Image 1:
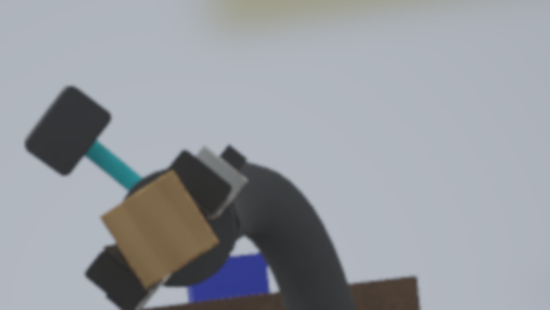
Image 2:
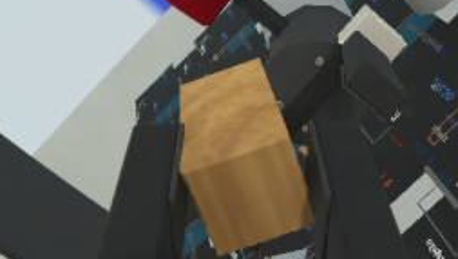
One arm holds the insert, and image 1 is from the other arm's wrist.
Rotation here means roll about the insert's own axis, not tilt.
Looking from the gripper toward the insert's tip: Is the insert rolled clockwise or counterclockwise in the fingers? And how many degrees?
18° counterclockwise
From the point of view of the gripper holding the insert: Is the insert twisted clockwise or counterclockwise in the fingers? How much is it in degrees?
18° counterclockwise
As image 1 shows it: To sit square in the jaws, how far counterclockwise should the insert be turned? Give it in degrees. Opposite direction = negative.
18
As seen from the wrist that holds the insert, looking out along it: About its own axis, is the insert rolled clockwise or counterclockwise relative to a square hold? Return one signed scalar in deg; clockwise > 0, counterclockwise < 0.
-18
